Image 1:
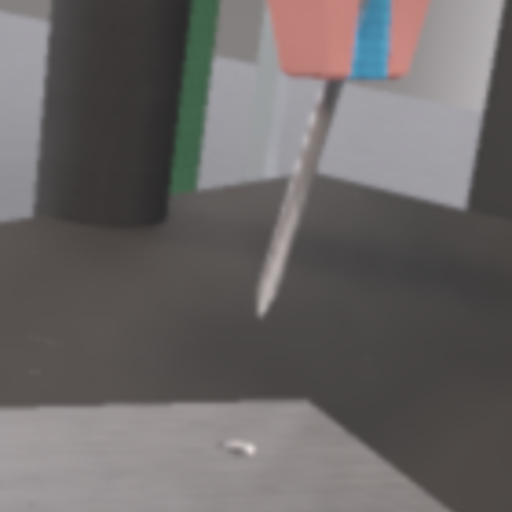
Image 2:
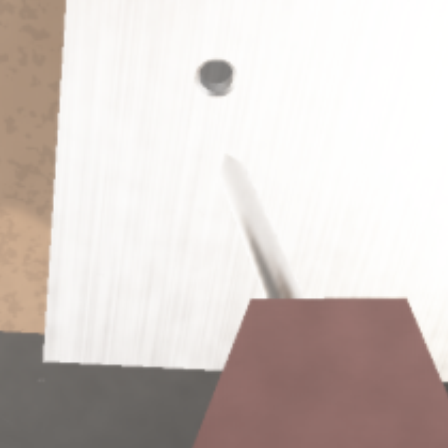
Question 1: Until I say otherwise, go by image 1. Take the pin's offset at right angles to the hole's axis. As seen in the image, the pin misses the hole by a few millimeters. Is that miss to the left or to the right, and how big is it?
To the right, 0.8 mm

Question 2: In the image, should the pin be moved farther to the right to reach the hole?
No

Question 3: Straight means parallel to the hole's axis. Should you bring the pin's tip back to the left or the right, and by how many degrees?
The right, 9°

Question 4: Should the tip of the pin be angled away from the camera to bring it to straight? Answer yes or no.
no

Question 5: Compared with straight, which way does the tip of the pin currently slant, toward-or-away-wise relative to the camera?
Away from the camera
